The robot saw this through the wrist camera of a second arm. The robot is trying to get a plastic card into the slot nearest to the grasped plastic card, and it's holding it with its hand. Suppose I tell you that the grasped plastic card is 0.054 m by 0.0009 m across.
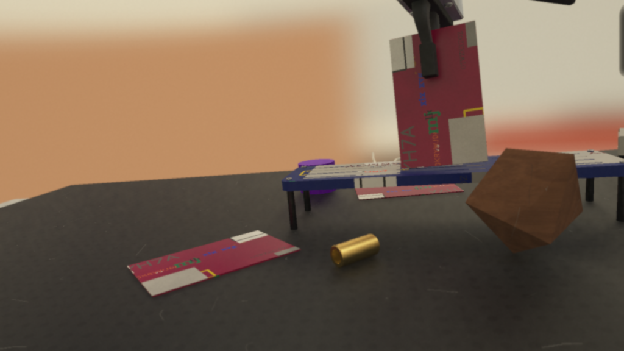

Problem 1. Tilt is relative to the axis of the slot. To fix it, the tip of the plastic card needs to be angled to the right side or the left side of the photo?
It needs to be angled to the left side.

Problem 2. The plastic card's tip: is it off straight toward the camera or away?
Toward, by 9.3°.

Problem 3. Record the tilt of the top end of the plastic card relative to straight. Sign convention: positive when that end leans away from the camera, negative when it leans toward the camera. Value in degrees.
9.3°

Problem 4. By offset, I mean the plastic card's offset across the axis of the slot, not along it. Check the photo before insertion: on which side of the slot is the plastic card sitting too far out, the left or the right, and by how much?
The right, 1.7 mm

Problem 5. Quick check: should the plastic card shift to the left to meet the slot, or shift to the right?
It should shift to the left.

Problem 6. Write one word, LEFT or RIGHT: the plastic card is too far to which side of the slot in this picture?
RIGHT
